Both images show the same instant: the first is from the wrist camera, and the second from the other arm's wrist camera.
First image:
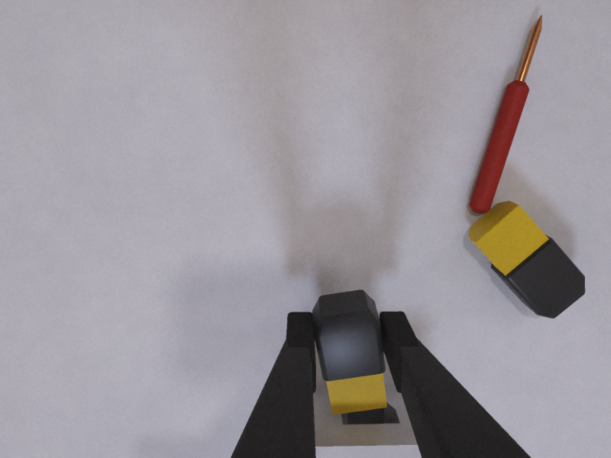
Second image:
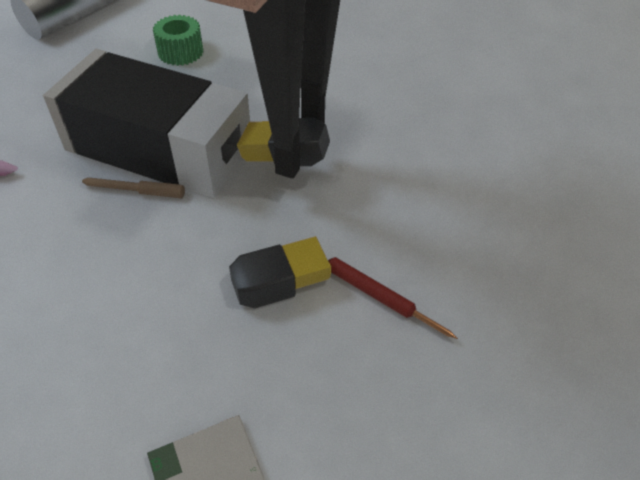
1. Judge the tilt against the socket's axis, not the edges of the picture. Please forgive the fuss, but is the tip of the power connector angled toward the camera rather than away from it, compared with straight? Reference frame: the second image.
No
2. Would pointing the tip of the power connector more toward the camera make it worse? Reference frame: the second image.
No
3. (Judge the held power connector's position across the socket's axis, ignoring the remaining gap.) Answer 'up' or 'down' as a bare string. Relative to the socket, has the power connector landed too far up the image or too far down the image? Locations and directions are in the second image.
up
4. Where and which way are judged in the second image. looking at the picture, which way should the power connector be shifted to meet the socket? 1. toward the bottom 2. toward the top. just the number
1
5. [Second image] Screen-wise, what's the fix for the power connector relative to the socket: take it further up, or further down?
Take it further down on the screen.
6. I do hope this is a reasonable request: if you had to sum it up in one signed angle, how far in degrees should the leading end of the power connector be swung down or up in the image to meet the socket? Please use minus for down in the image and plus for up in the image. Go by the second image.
+16°
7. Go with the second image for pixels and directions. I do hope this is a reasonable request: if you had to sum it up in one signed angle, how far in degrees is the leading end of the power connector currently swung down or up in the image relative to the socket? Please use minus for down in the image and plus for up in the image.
-16°
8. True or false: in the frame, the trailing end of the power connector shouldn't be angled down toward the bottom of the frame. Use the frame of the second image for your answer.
False
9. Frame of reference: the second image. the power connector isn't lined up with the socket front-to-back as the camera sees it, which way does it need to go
forward, toward the camera
